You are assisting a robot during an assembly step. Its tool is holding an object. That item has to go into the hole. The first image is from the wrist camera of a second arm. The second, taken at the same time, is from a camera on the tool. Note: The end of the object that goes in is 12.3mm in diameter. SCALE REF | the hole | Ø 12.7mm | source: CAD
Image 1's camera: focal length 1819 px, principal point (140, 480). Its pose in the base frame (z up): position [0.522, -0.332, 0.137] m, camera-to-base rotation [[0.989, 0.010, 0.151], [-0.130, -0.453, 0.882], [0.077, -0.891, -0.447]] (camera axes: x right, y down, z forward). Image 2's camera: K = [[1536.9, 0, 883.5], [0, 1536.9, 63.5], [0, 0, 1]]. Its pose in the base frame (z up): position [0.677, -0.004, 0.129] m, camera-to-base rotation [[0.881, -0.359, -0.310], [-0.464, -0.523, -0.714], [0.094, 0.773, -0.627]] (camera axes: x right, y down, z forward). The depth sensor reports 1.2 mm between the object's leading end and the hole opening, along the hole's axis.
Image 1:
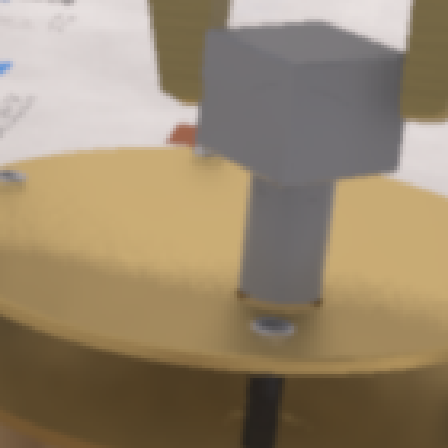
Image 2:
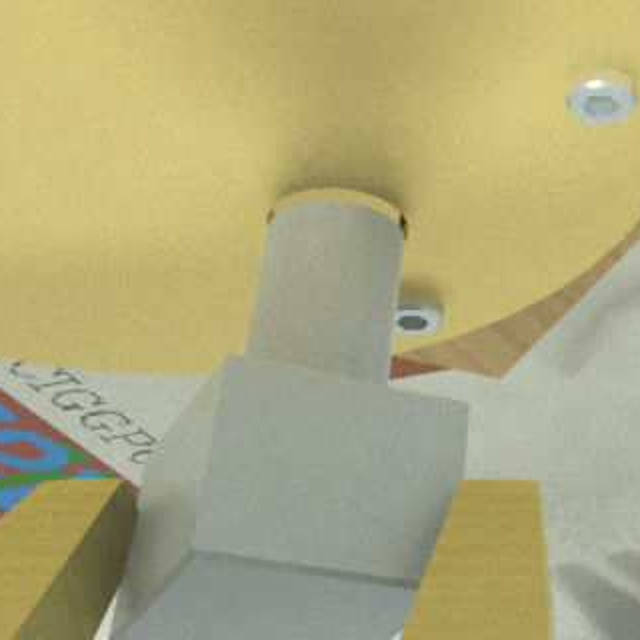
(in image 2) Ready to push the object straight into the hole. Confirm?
Yes. It's lined up and straight, so push it straight in.
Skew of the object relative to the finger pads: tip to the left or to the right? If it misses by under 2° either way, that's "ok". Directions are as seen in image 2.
Left
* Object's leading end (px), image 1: (280, 288)
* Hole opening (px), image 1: (279, 296)
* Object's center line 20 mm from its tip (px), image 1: (296, 153)
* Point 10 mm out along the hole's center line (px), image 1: (287, 230)
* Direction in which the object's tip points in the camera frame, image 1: [-0.08, 0.89, 0.45]
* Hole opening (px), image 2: (338, 226)
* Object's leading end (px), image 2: (336, 237)
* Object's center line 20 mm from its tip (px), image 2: (306, 436)
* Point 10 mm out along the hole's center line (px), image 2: (324, 320)
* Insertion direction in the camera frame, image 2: [-0.09, -0.77, 0.63]
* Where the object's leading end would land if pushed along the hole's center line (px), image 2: (337, 226)
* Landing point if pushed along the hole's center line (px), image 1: (279, 296)
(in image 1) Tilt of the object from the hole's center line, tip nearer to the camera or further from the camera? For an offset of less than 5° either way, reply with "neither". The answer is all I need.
neither
